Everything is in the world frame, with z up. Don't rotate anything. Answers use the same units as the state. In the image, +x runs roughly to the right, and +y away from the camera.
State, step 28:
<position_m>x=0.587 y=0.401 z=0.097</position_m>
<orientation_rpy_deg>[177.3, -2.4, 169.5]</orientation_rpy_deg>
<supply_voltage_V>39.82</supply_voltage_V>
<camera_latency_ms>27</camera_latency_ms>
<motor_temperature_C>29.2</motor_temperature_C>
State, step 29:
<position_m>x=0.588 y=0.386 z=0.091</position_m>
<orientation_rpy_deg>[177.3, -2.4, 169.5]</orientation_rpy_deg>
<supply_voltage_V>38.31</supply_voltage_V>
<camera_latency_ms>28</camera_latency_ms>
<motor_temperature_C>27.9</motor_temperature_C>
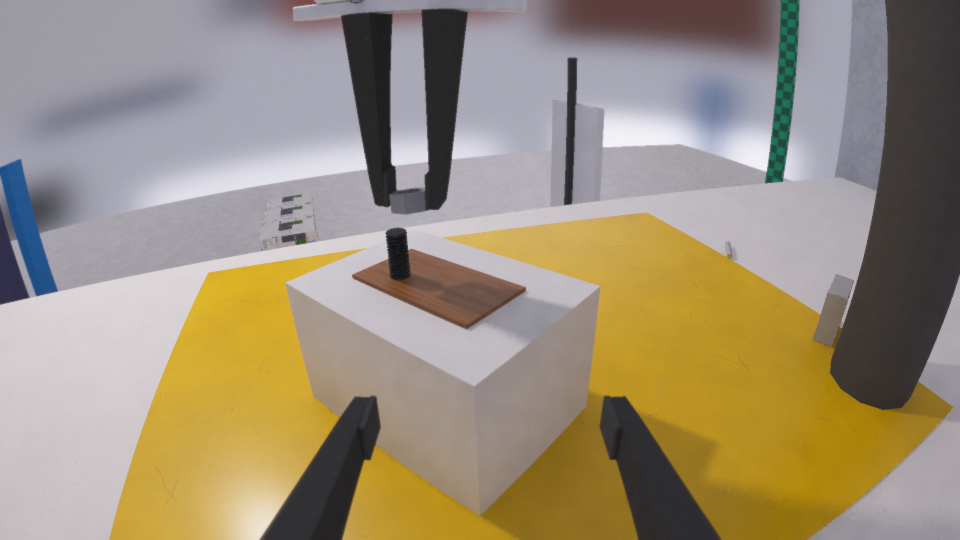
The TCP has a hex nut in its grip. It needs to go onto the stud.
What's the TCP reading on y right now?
0.386 m
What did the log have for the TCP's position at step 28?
x=0.587 y=0.401 z=0.097
